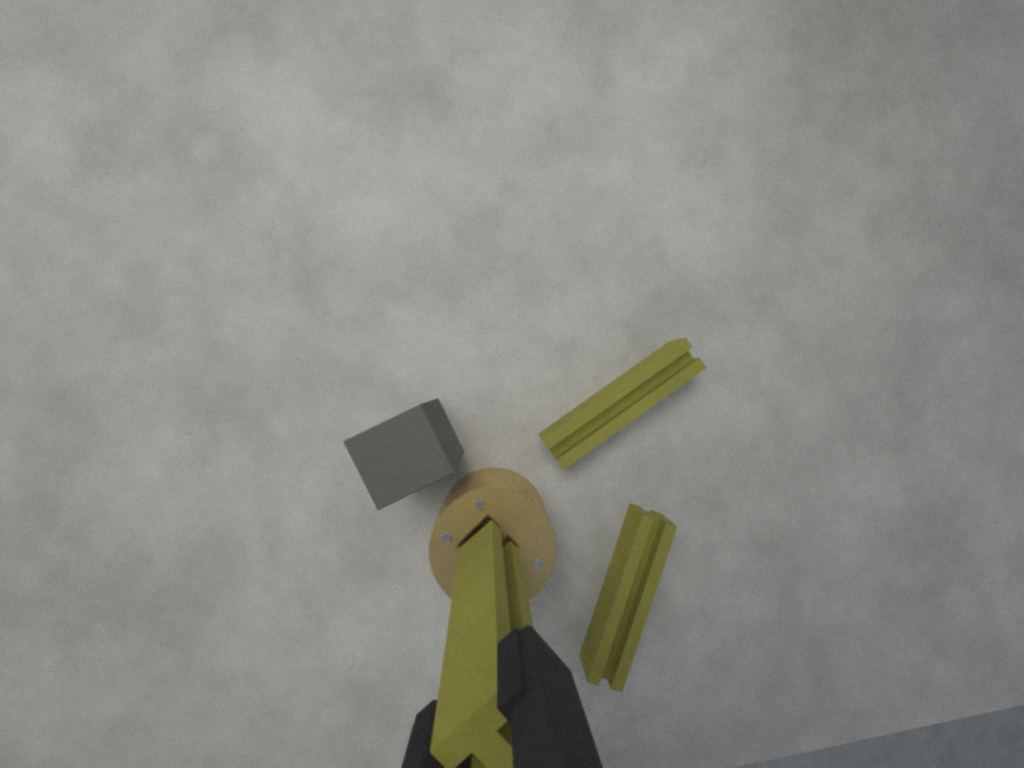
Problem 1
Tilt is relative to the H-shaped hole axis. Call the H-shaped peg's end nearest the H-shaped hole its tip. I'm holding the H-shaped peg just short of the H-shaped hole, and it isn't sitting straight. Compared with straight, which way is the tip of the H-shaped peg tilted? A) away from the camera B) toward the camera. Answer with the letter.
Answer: B

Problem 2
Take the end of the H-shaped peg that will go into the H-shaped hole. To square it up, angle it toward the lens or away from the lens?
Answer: Away from the lens

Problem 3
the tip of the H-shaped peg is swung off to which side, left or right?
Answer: left

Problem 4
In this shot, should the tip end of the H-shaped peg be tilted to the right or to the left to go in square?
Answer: It should be tilted to the right.

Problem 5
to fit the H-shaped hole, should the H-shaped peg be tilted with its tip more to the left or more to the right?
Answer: right

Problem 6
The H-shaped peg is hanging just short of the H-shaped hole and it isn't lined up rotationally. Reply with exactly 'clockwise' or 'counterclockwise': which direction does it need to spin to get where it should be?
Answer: counterclockwise

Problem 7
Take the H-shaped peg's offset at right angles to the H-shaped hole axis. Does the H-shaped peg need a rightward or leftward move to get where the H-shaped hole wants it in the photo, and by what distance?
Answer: Leftward, 1 mm

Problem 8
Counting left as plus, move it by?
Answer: 1 mm

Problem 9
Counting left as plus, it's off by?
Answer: -1 mm
